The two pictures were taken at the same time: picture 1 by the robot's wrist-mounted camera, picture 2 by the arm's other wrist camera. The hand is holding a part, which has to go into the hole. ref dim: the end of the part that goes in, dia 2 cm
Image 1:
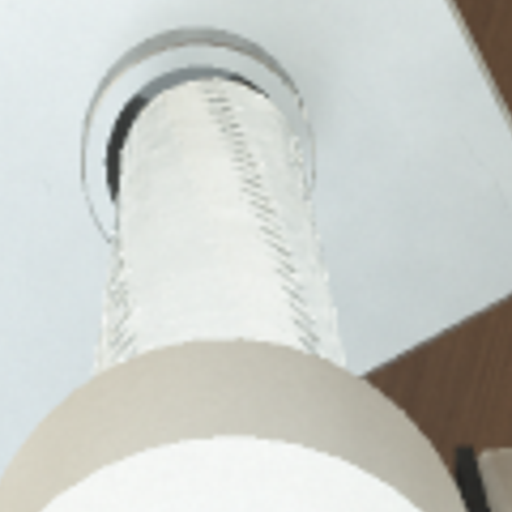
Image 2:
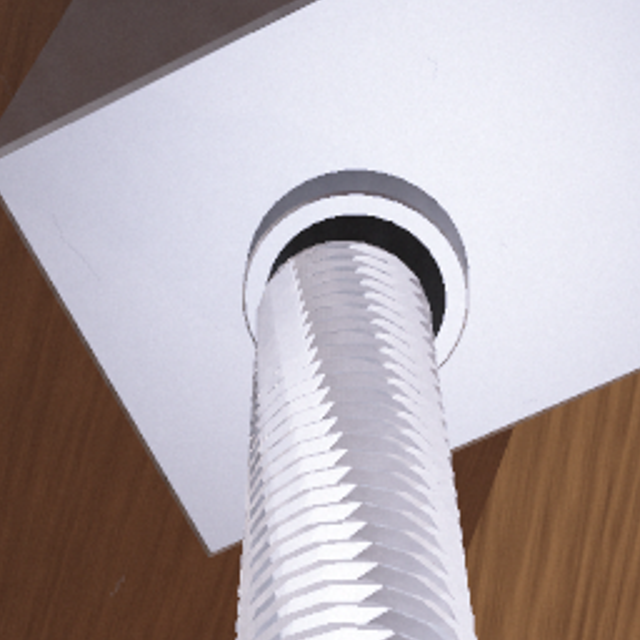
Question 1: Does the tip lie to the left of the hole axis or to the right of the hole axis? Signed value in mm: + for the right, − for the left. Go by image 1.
1.2

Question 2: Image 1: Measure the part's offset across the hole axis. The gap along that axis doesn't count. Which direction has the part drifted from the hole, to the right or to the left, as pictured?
It has drifted to the right.

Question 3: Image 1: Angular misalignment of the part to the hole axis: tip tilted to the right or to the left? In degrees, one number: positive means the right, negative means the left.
2.6

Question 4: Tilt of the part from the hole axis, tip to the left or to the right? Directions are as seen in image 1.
Right

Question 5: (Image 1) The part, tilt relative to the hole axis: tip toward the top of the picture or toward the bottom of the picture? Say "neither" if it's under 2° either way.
neither
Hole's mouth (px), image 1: (199, 162)
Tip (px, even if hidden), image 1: (212, 169)
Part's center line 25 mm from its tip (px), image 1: (214, 237)
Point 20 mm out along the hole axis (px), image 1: (208, 216)
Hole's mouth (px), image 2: (355, 300)
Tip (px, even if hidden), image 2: (343, 319)
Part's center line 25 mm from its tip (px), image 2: (346, 415)
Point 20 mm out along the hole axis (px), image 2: (350, 370)
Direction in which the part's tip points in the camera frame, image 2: [0.02, -0.44, 0.90]
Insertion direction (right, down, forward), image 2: [0.06, -0.43, 0.90]
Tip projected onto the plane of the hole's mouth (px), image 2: (344, 304)
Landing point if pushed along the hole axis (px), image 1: (210, 158)
